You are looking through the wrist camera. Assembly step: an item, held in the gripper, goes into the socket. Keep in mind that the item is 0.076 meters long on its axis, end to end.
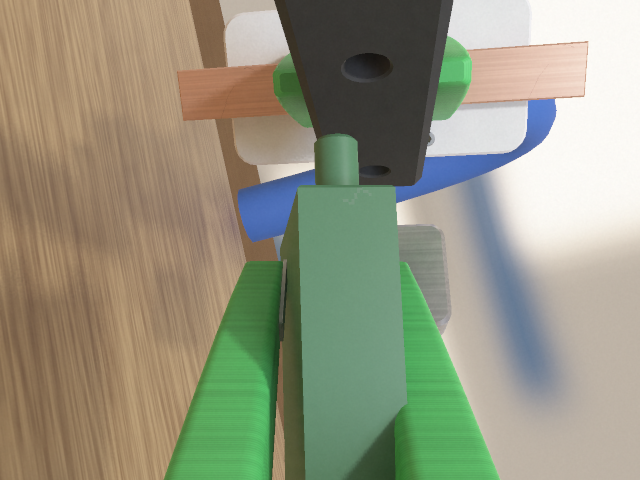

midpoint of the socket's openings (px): [371, 130]
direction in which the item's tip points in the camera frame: [-0.03, -0.99, 0.14]
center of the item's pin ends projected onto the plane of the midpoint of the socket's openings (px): [319, 130]
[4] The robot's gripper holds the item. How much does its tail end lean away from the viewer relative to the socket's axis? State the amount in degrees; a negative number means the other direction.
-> +6
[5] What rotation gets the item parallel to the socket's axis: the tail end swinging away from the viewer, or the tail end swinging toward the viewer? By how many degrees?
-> toward, 6 degrees
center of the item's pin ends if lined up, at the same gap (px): [372, 178]
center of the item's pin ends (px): [319, 178]
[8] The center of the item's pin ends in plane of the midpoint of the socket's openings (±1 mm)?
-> no
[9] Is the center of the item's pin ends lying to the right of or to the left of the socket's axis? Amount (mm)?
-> left, 9.9 mm
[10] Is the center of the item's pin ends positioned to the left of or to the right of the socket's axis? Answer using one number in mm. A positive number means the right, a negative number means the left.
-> -9.9
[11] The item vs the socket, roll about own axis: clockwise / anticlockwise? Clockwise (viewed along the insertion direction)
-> clockwise
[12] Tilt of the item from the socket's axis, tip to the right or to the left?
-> left
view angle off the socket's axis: 64 degrees
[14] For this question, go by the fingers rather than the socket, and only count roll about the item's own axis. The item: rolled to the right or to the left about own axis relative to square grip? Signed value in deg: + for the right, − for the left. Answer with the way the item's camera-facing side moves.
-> +6
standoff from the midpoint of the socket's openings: 9.7 mm
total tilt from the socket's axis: 6 degrees
